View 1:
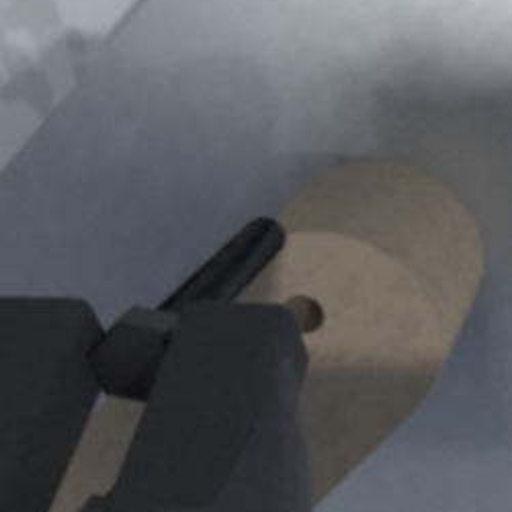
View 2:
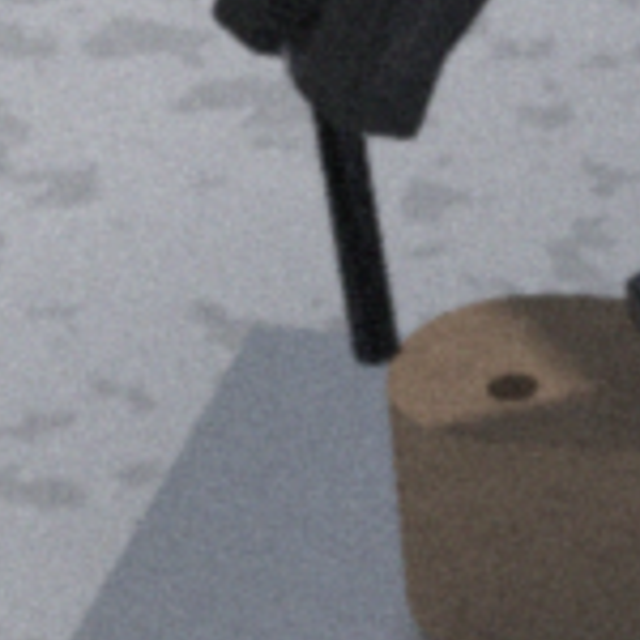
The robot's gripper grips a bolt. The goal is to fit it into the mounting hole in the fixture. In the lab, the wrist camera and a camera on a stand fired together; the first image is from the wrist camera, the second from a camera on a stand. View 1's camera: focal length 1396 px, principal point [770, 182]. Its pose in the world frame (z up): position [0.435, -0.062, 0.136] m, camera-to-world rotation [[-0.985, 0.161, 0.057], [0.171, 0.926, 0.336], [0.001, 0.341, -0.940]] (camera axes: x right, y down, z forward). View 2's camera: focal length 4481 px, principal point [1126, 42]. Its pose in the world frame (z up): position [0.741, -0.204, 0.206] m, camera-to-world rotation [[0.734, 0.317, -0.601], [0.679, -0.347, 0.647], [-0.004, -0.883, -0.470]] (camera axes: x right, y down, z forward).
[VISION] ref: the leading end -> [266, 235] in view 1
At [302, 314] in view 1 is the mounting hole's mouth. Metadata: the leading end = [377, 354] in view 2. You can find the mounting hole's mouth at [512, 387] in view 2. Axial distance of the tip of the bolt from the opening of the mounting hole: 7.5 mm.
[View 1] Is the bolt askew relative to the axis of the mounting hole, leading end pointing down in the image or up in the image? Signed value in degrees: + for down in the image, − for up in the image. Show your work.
Leading end at [266, 235]
20 mm back along its center line: [183, 316]
If it were straight, that would be at [181, 330]
The difference has a component of 13.6 px up in the image
At about 11.52 px/mm, that's 13.6 / 11.52 = 1.2 mm
Its tail end leans asin(1.2 / 20) = 3° that way, so its leading end points down in the image
Final answer: 3

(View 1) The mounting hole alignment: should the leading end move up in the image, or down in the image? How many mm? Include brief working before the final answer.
Leading end at [266, 235], mounting hole at [302, 314]
Gap along the axis ≈ 7.5 mm
Pushed straight in, it lands at [291, 206]
Its miss has a component of 108.6 px up in the image
Scale that way ≈ 9.31 px/mm
Offset = 108.6 / 9.31 = 11.7 mm
Final answer: down, 11.7 mm
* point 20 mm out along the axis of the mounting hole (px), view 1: [231, 412]
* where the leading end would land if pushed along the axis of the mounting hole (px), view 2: [385, 433]
